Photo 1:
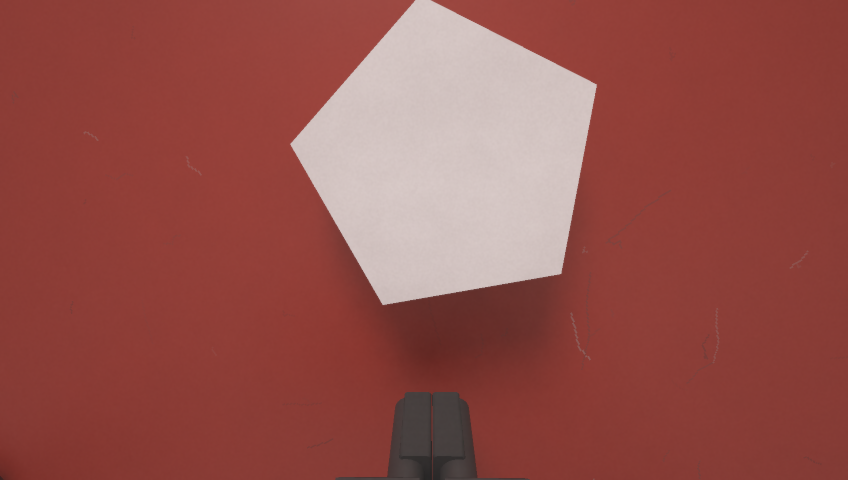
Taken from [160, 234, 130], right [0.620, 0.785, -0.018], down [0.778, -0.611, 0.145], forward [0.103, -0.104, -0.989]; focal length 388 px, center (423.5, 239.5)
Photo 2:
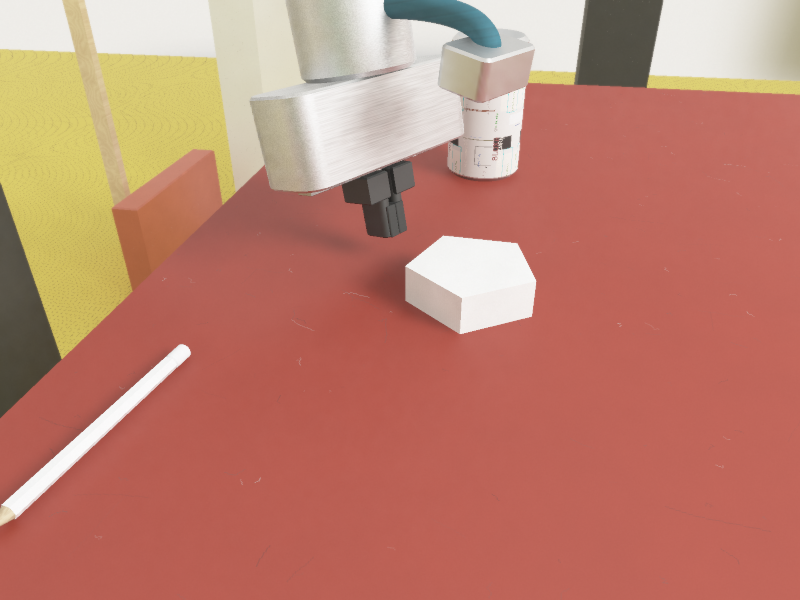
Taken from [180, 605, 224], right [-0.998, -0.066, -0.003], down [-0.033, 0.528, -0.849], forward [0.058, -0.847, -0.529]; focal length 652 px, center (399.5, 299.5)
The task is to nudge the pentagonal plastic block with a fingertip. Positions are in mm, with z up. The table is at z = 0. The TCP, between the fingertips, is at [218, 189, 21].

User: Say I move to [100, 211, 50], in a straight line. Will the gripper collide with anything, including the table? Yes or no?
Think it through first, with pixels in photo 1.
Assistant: Path of the gripper's tip: [431, 424] to [150, 11]
Height above the table: 21 mm to 50 mm
Nothing is in the way.
Answer: No

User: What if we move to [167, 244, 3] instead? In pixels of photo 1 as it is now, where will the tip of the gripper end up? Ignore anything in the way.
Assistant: [469, 181]
